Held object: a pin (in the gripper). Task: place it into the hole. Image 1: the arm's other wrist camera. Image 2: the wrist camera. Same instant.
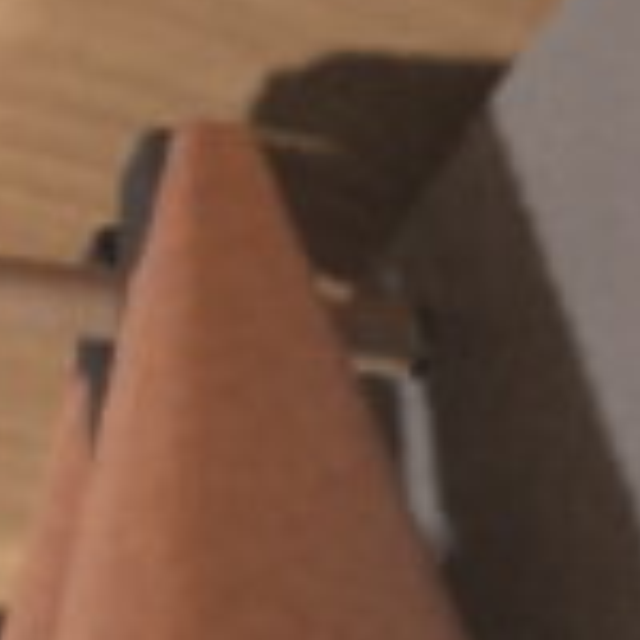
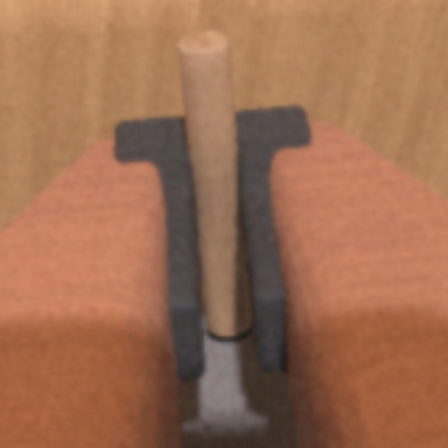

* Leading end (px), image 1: [411, 341]
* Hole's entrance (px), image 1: [416, 342]
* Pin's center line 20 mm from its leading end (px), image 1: [86, 300]
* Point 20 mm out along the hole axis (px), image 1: [92, 301]
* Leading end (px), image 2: [228, 324]
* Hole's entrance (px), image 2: [229, 327]
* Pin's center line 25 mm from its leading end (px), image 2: [206, 78]
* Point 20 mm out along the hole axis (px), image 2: [212, 137]
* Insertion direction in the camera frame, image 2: [0.07, 0.82, 0.57]
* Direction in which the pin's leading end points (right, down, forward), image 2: [0.07, 0.82, 0.57]
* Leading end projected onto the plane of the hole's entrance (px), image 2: [229, 327]
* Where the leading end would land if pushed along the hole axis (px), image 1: [416, 342]
